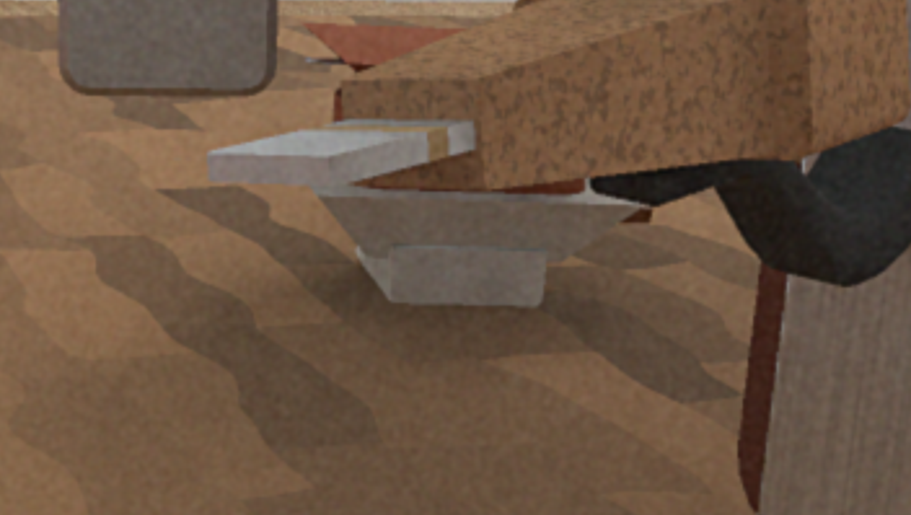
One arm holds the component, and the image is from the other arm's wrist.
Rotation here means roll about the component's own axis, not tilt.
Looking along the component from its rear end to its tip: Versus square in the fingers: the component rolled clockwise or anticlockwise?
clockwise

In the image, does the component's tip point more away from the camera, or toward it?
toward

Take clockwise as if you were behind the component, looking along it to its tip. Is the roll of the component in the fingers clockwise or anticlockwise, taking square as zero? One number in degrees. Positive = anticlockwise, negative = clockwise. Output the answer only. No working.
-10
